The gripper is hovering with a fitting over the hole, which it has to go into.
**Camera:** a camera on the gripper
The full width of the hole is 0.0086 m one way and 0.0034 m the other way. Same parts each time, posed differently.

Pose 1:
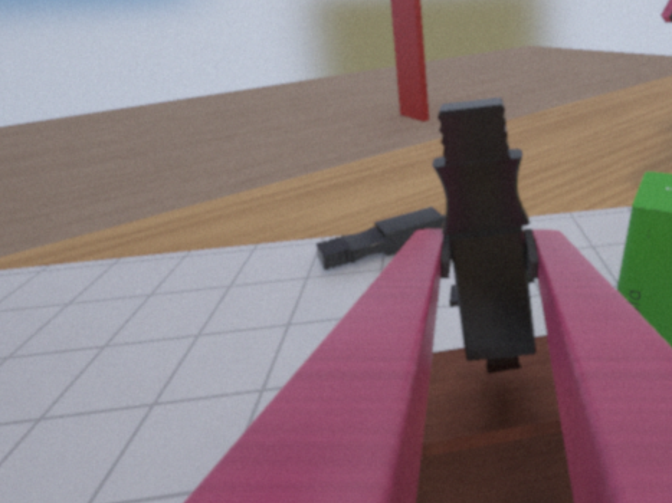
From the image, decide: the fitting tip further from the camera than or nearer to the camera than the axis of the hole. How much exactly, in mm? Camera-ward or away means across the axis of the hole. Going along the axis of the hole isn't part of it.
1.6 mm nearer

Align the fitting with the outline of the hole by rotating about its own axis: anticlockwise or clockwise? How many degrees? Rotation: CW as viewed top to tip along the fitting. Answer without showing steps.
8.7° anticlockwise

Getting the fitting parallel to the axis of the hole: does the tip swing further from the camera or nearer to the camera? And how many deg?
0.6° nearer

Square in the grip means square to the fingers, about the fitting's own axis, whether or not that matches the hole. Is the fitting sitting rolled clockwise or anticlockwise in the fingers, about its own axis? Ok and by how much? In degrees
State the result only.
0.1° anticlockwise

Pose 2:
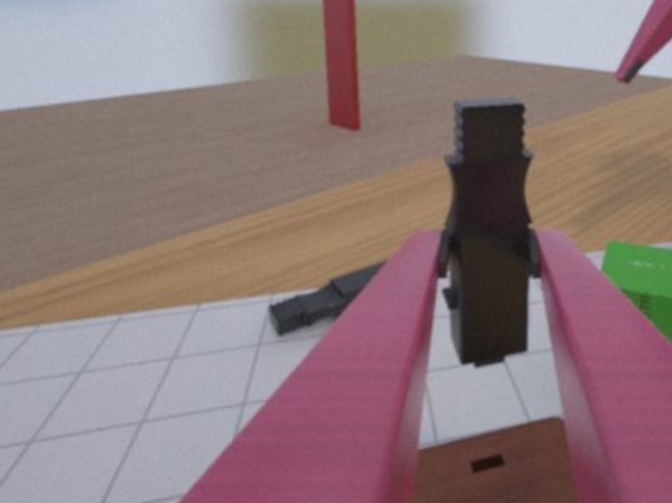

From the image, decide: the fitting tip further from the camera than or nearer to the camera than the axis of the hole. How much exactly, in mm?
0.0 mm

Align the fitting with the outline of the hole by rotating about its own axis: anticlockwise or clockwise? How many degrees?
0.0°

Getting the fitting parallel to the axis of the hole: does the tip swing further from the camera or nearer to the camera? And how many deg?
0.1° nearer

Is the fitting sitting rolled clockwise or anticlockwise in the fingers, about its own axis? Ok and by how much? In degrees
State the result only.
16.1° anticlockwise
